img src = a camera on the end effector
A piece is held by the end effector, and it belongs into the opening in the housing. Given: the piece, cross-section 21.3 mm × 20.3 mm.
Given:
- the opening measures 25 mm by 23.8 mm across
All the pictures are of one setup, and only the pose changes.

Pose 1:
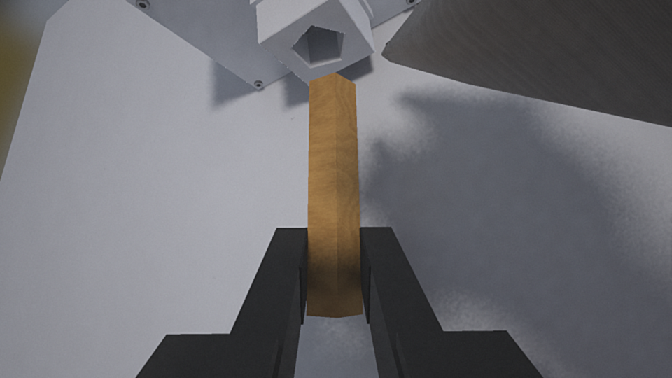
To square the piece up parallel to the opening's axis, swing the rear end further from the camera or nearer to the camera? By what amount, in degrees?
3 deg nearer
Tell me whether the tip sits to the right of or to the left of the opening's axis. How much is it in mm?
3.1 mm right
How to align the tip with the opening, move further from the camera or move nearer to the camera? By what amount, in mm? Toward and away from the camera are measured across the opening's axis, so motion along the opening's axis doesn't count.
6.3 mm nearer
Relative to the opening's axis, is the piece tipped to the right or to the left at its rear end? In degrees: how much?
7 deg left
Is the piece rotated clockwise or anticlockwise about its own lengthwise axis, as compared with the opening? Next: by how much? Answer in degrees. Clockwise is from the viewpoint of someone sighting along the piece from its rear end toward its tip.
20 deg clockwise
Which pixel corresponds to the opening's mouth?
(319, 48)

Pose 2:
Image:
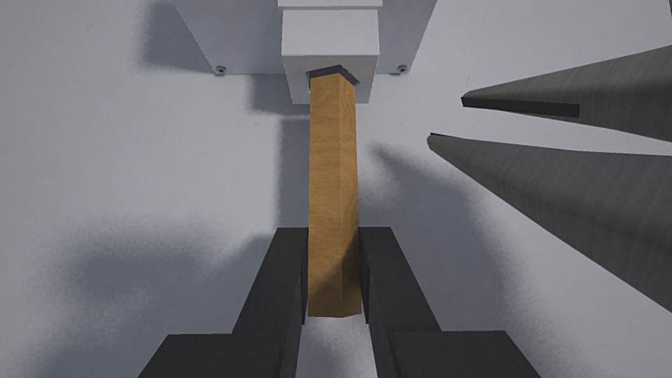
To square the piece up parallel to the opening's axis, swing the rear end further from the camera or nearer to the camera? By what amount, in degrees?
0 deg
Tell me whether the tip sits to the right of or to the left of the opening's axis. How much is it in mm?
0.0 mm
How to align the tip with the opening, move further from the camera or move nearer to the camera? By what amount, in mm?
0.0 mm
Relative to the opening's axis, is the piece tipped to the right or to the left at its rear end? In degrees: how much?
0 deg
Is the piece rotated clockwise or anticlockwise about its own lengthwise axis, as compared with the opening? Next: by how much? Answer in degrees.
0 deg
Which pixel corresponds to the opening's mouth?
(330, 82)
